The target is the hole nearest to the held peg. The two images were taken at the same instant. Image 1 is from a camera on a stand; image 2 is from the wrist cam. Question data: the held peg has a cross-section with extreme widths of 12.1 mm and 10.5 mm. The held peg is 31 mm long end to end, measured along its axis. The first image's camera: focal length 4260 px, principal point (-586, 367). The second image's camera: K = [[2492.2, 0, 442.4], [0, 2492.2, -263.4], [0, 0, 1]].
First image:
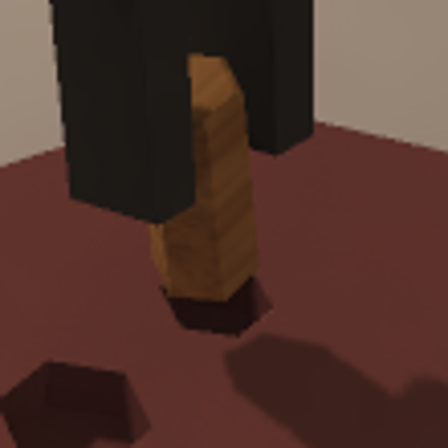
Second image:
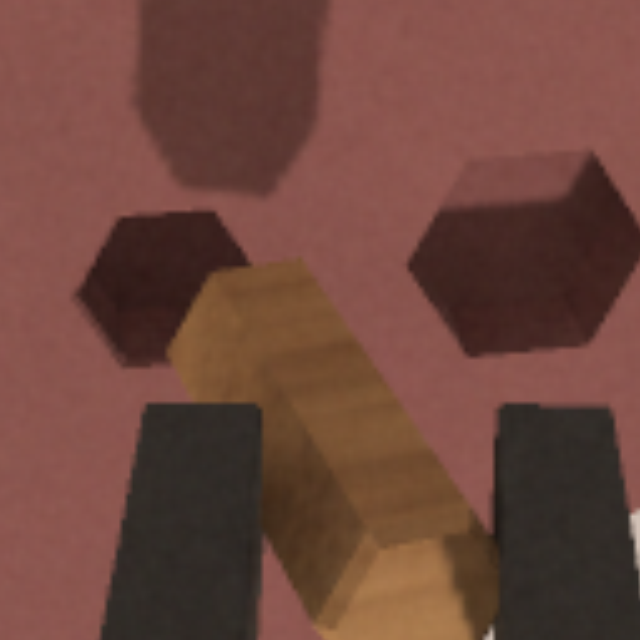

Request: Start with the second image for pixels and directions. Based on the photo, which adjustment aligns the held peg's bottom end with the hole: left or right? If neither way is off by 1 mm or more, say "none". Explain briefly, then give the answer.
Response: Tip at (252, 330), hole at (169, 287)
Gap along the axis ≈ 9.2 mm
Pushed straight in, it lands at (236, 265)
Its miss has a component of 70.3 px right
Scale that way ≈ 14.63 px/mm
Offset = 70.3 / 14.63 = 4.8 mm
Answer: left
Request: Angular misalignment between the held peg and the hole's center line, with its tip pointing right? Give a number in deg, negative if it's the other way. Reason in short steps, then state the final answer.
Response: Tip at (252, 330)
30 mm back along its center line: (414, 596)
If it were straight, that would be at (318, 601)
The difference has a component of 96.3 px right
At about 18.43 px/mm, that's 96.3 / 18.43 = 5.2 mm
Its rear end leans asin(5.2 / 30) = 10° that way, so its tip points left
Answer: -10
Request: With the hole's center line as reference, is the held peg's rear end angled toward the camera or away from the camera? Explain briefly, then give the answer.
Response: Tip at (252, 330)
30 mm back along its center line: (414, 596)
If it were straight, that would be at (318, 601)
The difference has a component of 24.6 px away from the camera
At about 15.69 px/mm, that's 24.6 / 15.69 = 1.6 mm
Its rear end leans asin(1.6 / 30) = 3° that way, so its tip points toward the camera
Answer: away
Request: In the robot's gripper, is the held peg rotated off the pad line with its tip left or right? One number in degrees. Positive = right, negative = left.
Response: -20
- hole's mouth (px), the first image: (217, 296)
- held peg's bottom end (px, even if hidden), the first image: (206, 266)
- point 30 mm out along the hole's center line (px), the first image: (237, 105)
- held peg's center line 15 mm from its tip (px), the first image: (197, 183)
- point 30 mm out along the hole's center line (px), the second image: (215, 535)
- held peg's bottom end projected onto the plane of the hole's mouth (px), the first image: (200, 323)
